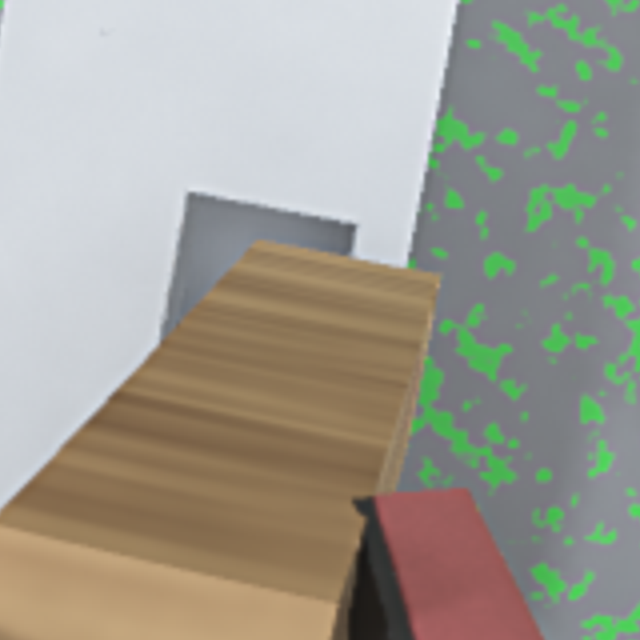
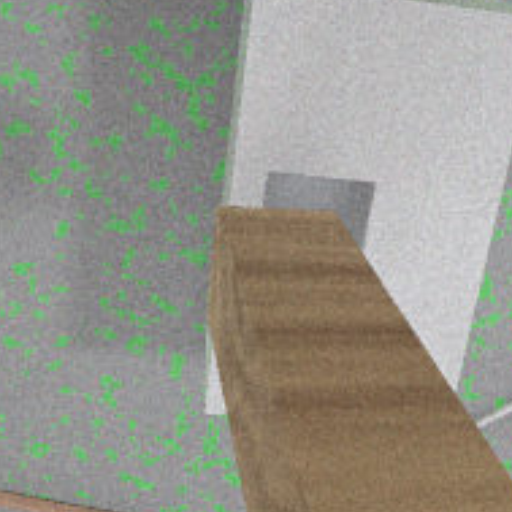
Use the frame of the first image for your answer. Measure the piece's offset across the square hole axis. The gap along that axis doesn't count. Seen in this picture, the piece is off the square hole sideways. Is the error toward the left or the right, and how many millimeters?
Toward the right, 12 mm
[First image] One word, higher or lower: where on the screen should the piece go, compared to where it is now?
higher
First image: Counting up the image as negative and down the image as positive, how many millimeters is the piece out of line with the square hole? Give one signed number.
+3 mm
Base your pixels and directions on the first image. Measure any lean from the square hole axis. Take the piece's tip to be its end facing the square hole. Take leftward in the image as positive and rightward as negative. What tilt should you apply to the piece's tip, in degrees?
5°
